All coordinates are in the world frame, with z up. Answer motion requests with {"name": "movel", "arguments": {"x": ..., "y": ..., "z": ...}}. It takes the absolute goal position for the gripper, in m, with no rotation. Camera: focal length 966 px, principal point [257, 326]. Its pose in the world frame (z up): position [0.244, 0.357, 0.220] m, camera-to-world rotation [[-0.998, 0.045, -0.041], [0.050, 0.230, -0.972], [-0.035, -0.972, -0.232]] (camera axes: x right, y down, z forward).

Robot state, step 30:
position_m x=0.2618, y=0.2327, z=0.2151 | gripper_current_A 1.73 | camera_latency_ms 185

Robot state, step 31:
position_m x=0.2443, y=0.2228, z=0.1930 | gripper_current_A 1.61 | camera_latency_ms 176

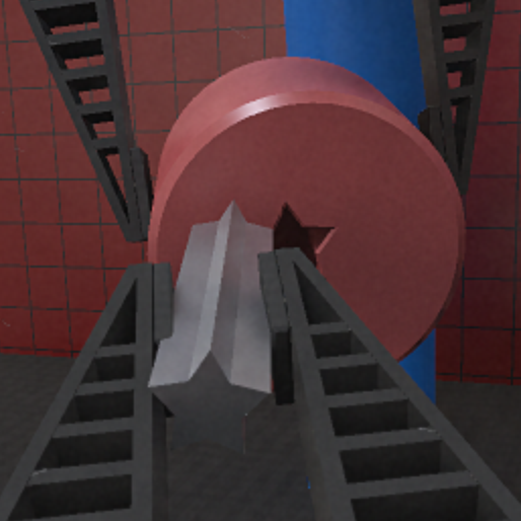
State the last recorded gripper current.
1.61 A
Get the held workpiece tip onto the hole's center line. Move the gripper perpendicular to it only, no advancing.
{"name": "movel", "arguments": {"x": 0.2337, "y": 0.2220, "z": 0.1882}}
